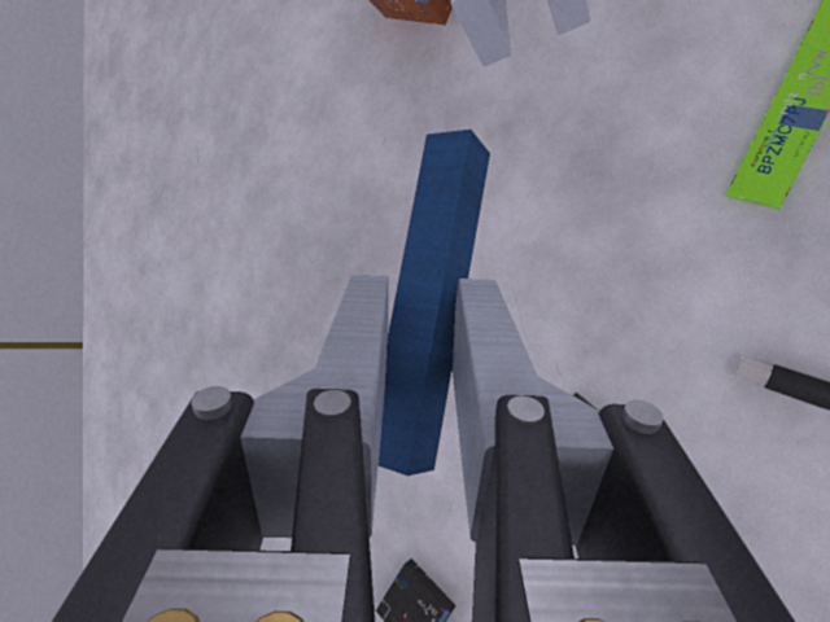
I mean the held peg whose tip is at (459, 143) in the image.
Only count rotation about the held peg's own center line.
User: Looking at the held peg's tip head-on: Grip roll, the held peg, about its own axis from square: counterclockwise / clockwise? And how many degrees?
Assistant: Clockwise, 32.4°
